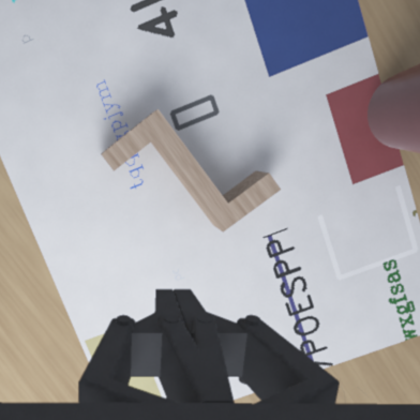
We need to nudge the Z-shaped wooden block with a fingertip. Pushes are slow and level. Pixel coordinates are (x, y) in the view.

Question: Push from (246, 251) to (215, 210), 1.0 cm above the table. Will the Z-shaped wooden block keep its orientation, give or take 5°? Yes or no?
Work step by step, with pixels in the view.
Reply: In the view, it goes mostly up.
The center of mass is at (187, 170).
The push's line passes through the center of mass.
Pushing up, through the center of mass, slides it with almost no turn.
Answer: Yes
